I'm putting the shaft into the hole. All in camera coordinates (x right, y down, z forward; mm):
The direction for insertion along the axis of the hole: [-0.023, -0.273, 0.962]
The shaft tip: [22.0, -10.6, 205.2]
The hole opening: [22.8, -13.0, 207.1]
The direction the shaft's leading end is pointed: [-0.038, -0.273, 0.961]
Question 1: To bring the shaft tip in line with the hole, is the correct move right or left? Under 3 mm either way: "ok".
ok

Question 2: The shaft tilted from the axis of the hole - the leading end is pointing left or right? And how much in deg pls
left, 1°

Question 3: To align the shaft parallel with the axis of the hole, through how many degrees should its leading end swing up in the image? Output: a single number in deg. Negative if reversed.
0

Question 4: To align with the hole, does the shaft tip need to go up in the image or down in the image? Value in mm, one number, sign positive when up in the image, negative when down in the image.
+1.8
